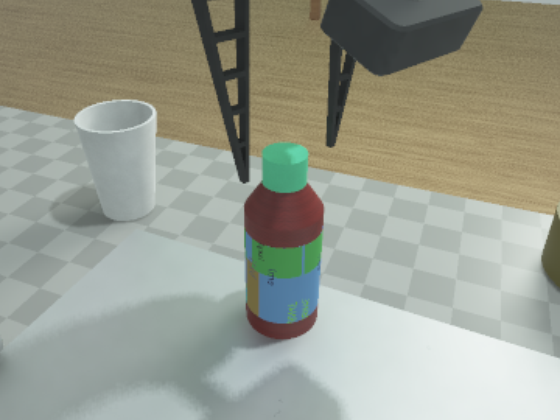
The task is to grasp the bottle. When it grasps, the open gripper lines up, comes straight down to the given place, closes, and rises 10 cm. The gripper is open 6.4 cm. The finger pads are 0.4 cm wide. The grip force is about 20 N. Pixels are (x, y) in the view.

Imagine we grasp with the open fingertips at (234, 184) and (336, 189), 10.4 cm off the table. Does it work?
Yes.
